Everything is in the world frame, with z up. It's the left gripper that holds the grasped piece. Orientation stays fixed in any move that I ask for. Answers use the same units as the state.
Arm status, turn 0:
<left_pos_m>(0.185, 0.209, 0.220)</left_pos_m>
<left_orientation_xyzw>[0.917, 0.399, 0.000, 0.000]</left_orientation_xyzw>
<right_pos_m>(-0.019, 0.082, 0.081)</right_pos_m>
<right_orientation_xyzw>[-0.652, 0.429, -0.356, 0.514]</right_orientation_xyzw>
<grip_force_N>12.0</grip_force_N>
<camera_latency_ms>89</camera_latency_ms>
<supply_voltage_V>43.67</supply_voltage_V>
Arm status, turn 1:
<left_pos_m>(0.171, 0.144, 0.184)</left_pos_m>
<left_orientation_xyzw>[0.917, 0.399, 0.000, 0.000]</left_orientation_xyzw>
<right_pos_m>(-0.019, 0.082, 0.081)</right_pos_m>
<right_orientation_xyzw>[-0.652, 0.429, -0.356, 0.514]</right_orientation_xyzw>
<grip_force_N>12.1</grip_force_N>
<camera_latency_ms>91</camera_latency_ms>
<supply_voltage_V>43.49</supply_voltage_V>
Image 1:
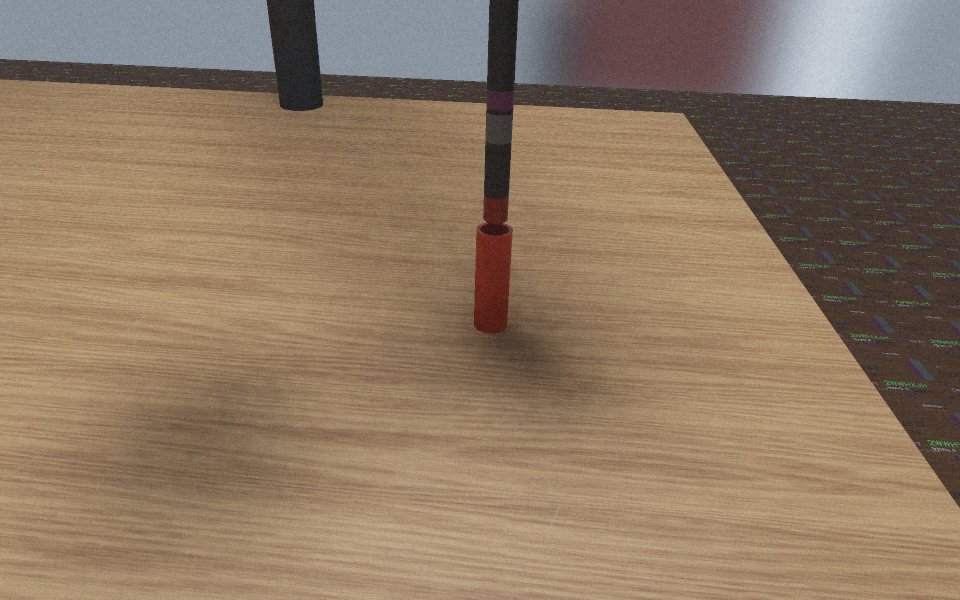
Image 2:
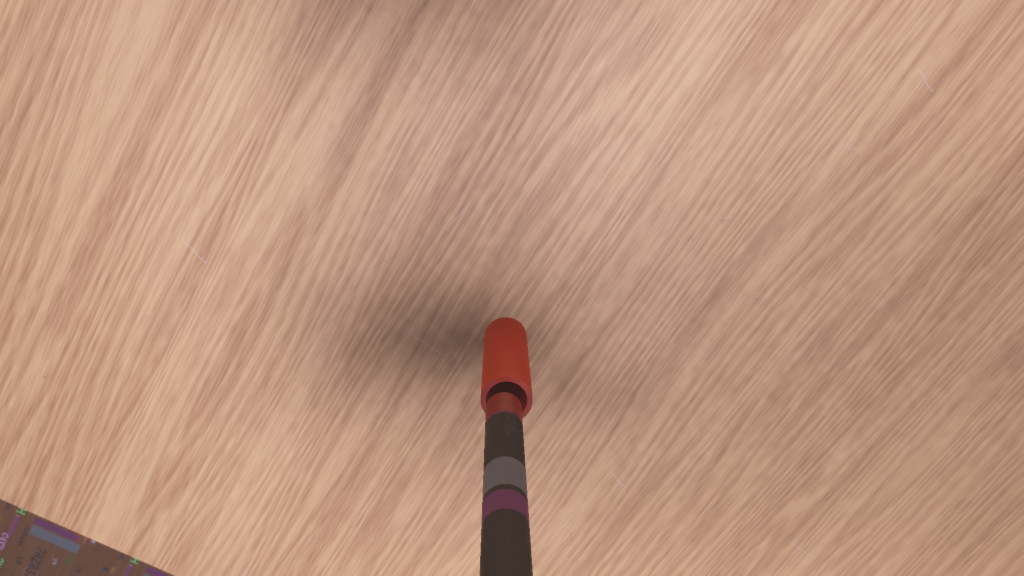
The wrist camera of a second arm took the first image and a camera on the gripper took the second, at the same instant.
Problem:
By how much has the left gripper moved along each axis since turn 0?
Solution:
(-0.014, -0.065, -0.036)
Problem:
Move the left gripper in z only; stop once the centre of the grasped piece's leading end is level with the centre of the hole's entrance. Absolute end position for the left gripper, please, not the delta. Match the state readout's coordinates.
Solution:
(0.171, 0.144, 0.179)
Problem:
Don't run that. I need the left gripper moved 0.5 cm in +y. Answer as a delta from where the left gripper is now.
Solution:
(0.000, 0.005, 0.000)
